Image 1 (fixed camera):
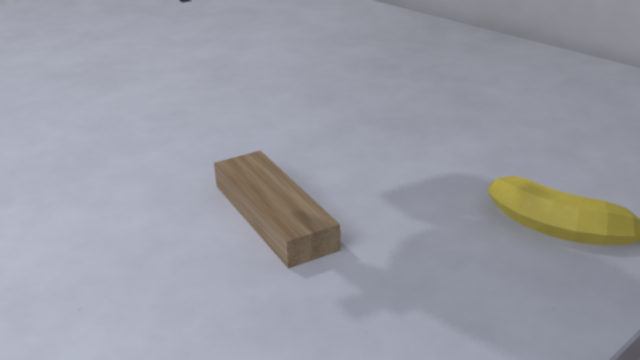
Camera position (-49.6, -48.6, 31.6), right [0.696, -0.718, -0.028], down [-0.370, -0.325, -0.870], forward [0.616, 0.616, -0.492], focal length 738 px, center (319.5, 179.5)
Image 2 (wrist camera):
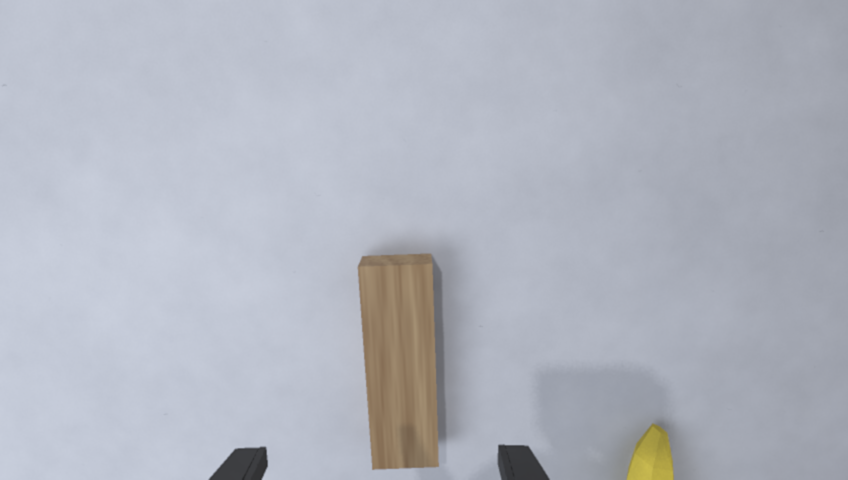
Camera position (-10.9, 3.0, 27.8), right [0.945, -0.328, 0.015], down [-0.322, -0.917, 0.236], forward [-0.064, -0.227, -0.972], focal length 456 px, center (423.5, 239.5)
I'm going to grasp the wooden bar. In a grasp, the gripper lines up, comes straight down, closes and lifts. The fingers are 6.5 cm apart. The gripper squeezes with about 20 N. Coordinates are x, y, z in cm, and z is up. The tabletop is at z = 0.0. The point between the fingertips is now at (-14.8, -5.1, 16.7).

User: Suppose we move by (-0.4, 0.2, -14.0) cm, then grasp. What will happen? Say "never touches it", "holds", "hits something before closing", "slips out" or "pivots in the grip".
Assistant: never touches it

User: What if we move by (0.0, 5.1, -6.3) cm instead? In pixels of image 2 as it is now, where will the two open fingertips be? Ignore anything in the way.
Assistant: (265, 237) and (432, 237)

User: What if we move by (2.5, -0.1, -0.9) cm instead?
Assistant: (355, 413) and (571, 411)

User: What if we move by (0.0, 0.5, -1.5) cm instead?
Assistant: (276, 410) and (485, 408)
